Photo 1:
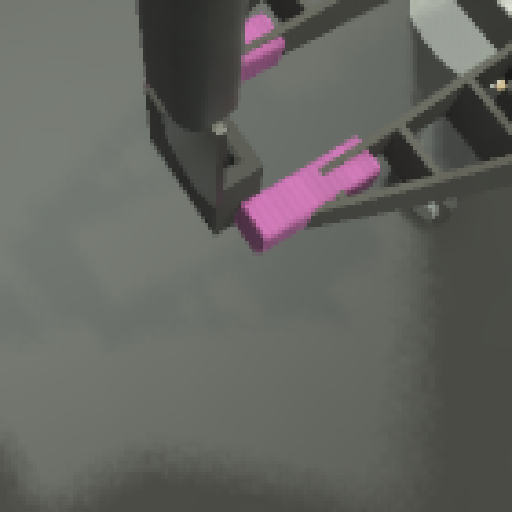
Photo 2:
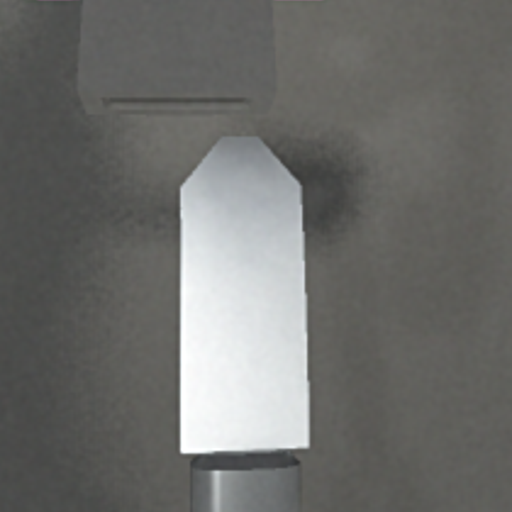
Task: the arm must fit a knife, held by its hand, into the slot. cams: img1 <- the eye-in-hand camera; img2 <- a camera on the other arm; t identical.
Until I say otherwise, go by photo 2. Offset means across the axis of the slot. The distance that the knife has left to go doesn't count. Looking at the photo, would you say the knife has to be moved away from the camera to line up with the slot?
No
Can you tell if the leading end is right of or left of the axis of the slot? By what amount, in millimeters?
9 mm right
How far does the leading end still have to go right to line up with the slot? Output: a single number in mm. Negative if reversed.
-9
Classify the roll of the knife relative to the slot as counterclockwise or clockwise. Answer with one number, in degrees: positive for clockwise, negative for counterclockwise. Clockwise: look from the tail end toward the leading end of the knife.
0.4
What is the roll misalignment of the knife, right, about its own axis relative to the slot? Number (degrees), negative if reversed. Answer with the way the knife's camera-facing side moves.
0.4
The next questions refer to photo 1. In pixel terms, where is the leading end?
(193, 180)
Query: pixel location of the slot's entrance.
(203, 126)
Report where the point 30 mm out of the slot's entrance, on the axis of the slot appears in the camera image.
(204, 67)
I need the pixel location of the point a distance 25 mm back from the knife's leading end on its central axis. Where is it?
(192, 137)
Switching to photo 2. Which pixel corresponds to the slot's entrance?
(177, 104)
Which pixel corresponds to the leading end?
(239, 136)
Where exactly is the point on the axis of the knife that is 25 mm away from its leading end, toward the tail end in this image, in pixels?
(243, 300)
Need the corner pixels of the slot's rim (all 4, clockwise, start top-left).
(108, 100), (246, 100), (244, 107), (110, 107)
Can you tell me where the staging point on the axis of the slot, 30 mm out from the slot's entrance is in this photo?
(176, 315)
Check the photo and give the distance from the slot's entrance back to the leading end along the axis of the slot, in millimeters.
3
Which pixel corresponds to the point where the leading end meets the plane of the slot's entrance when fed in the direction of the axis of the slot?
(238, 120)
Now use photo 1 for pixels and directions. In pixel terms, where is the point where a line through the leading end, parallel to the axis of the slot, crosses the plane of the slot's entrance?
(193, 184)
